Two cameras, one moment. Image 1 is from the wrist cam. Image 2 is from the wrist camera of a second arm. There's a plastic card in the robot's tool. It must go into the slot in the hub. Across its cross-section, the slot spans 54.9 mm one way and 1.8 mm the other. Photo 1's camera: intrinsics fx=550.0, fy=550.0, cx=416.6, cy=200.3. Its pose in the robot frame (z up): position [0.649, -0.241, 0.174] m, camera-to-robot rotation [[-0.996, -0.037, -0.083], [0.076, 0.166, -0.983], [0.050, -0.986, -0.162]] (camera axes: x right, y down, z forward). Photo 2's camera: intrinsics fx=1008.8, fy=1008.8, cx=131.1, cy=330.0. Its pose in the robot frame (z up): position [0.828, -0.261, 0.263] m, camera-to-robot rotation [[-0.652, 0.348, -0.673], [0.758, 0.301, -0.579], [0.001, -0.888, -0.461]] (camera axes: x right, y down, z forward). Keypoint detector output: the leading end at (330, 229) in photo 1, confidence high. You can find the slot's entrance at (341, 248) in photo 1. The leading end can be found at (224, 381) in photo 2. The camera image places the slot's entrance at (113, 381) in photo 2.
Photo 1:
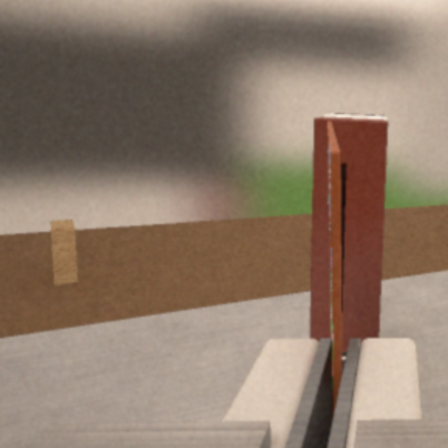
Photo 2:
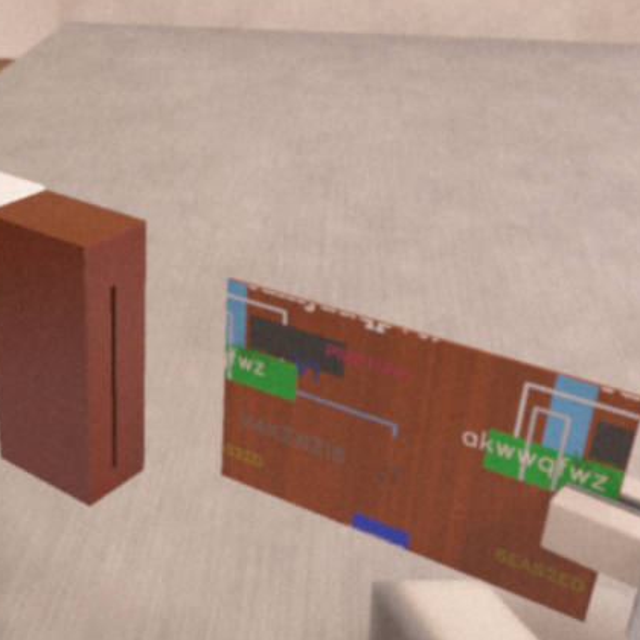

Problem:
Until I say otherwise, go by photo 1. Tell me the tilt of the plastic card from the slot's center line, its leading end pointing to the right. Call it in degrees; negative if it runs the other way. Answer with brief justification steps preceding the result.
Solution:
Leading end at (330, 229)
50 mm back along its center line: (333, 298)
If it were straight, that would be at (306, 296)
The difference has a component of 26.6 px to the right
At about 6.21 px/mm, that's 26.6 / 6.21 = 4.3 mm
Its rear end leans asin(4.3 / 50) = 5° that way, so its leading end points to the left
=> -5
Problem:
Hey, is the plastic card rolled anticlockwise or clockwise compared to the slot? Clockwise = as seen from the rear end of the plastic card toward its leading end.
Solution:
Anticlockwise
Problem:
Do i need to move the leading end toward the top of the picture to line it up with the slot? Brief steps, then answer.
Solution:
Leading end at (330, 229), slot at (341, 248)
Gap along the axis ≈ 35.6 mm
Pushed straight in, it lands at (339, 205)
Its miss has a component of 43.6 px toward the top of the picture
Scale that way ≈ 3.08 px/mm
Offset = 43.6 / 3.08 = 14.2 mm
=> No
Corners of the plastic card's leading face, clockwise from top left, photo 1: (327, 127), (331, 127), (334, 325), (330, 326)
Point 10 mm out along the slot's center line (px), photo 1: (339, 257)
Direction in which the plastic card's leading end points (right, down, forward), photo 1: [-0.16, -0.17, 0.97]
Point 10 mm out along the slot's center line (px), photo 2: (143, 394)
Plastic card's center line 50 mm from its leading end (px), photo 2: (430, 453)
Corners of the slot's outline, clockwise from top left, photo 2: (110, 289), (115, 287), (116, 465), (112, 468)
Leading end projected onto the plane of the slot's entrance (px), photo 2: (110, 335)
